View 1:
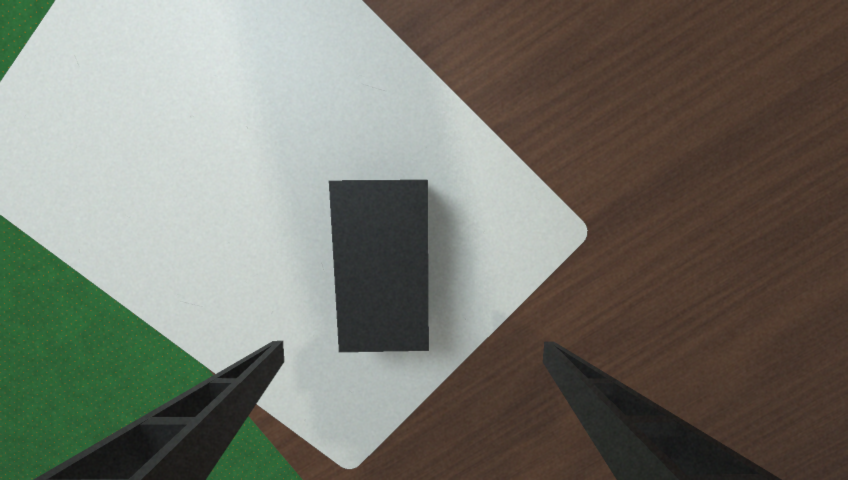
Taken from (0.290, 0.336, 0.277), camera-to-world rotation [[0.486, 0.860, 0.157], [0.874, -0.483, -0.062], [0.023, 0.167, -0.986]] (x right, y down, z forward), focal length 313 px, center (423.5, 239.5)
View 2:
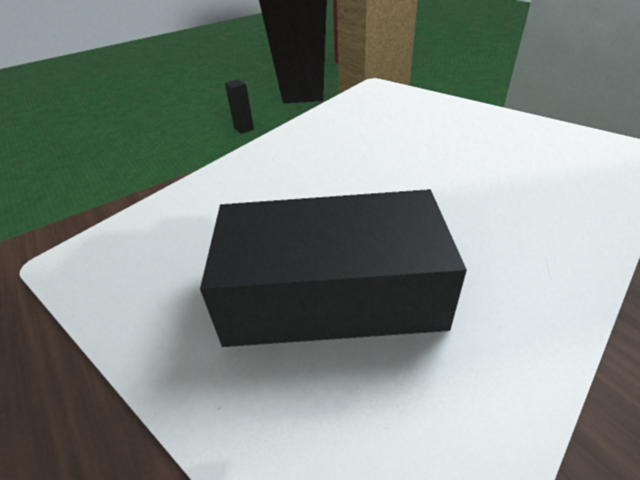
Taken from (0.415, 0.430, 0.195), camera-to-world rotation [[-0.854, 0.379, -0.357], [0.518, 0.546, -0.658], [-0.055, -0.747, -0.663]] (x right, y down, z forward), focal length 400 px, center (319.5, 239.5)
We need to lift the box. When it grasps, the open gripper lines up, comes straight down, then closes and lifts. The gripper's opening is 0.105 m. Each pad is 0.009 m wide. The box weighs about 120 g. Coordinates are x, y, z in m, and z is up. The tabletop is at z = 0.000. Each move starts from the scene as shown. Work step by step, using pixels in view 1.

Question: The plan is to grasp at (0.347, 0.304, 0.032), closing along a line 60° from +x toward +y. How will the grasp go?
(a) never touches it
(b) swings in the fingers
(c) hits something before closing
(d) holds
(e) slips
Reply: Open fingertips: (350, 269) and (480, 270)
Their height above the table: 0.032 m
Way in: a finger hits the box at (339, 269).
Answer: c

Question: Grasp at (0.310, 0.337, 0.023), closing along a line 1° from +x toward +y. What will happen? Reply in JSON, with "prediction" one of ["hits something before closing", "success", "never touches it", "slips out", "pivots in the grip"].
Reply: Open fingertips: (396, 151) and (461, 263)
Their height above the table: 0.023 m
Way in: clear.
The fingers overlap it by 0.027 m from their tips.
They meet a corner or a slope.
That's too steep for friction to hold.
Answer: {"prediction": "slips out"}

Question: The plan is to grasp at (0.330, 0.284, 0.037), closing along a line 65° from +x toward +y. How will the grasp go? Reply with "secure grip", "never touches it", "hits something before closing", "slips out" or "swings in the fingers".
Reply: Open fingertips: (316, 269) and (449, 260)
Their height above the table: 0.037 m
Way in: clear.
The fingers overlap it by 0.014 m from their tips.
Width at the pads: 0.070 m
Once gripped, the pads press on it head-on.
Weight: about 120 g
Center of mass: (384, 261), 0.001 m horizontally from the middle of where it's gripped
The pads can hold that.
Answer: secure grip

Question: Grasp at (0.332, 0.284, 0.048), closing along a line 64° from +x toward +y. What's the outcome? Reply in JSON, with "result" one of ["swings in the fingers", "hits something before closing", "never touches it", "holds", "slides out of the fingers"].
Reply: Open fingertips: (313, 274) and (453, 267)
Their height above the table: 0.048 m
Way in: clear.
The fingers overlap it by 0.003 m from their tips.
Width at the pads: 0.069 m
Once gripped, the pads press on it head-on.
Weight: about 120 g
Center of mass: (384, 261), 0.002 m horizontally from the middle of where it's gripped
The pads can hold that.
Answer: {"result": "holds"}
